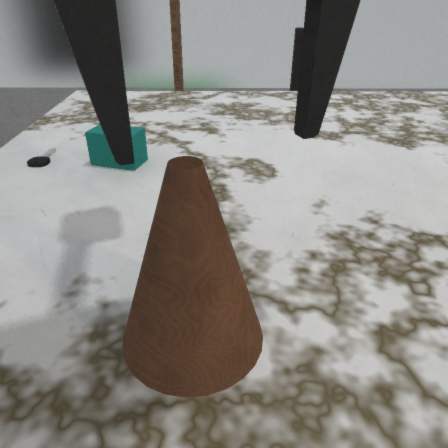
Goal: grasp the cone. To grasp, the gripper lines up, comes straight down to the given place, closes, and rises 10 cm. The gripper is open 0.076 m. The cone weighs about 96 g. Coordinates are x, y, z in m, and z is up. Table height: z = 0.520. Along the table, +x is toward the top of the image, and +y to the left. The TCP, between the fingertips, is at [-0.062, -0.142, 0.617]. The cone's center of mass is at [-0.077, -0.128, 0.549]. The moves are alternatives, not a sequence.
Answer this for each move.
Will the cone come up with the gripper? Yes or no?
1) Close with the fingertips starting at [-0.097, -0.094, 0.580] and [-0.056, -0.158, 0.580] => Yes
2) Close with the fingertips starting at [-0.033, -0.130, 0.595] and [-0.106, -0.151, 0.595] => No
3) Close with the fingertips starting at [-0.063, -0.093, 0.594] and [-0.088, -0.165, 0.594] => Yes
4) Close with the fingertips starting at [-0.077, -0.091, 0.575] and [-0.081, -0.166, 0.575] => Yes
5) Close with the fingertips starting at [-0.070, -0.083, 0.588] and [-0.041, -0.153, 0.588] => No
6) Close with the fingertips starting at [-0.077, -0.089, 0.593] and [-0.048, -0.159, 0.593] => No
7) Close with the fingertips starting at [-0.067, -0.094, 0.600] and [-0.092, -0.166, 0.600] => Yes
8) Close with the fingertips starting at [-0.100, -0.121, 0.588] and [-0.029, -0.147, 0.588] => Yes
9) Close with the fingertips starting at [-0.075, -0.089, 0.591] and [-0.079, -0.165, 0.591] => Yes
